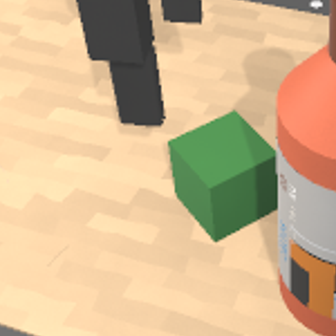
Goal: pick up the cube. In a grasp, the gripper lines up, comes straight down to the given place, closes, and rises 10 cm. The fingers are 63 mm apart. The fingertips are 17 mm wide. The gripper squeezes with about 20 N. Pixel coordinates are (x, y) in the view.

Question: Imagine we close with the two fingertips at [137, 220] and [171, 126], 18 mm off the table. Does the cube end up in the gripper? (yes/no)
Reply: no
